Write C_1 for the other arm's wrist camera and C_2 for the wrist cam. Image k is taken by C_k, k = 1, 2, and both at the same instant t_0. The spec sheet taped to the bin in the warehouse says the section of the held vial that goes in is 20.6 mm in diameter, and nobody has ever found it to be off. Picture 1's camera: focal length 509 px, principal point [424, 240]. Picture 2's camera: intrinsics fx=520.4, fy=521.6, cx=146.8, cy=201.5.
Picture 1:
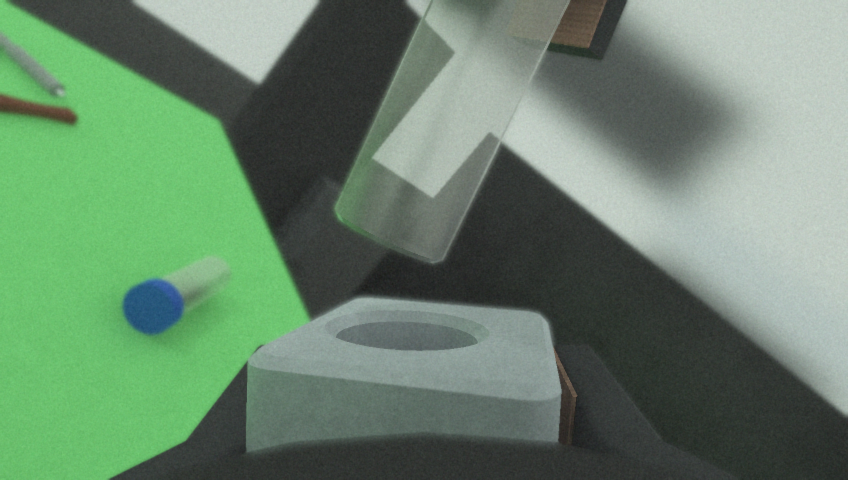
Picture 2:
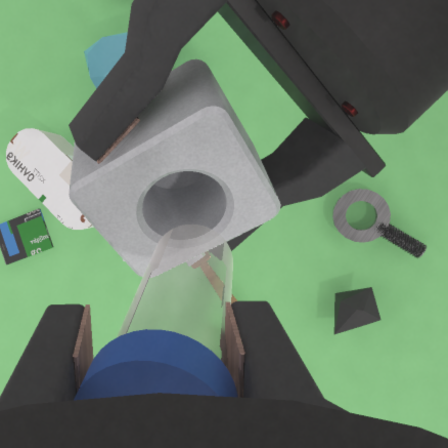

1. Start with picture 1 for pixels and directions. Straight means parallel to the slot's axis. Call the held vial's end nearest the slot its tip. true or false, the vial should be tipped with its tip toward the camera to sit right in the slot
true
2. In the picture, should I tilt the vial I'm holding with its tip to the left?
No
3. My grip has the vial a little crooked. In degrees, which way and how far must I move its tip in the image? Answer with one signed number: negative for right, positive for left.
-23°
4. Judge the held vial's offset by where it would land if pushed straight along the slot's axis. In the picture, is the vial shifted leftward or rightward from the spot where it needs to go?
It's shifted leftward.
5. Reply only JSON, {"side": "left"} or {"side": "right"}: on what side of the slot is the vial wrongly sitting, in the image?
{"side": "left"}
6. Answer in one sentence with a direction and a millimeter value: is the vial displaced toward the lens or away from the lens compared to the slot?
It is displaced 3.4 mm away from the lens.
